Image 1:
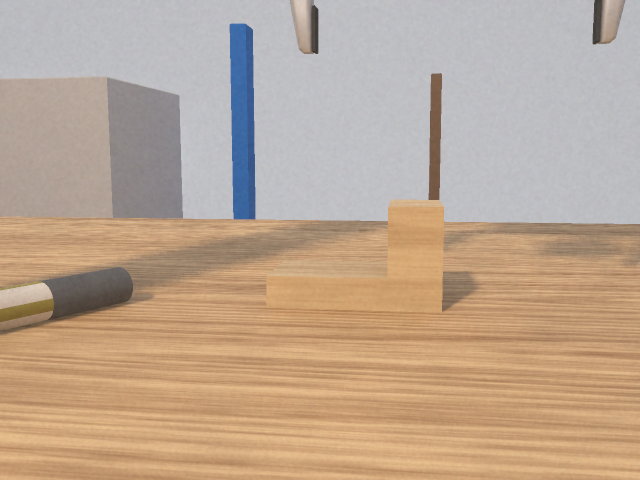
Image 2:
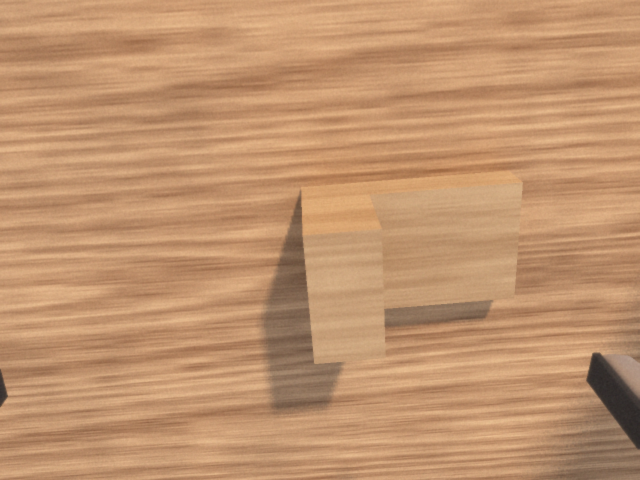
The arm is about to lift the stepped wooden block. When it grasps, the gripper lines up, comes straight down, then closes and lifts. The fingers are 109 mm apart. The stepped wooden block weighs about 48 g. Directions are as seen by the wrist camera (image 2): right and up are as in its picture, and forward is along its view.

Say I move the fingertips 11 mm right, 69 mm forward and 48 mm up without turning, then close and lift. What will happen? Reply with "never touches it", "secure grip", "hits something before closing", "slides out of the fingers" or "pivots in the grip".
never touches it
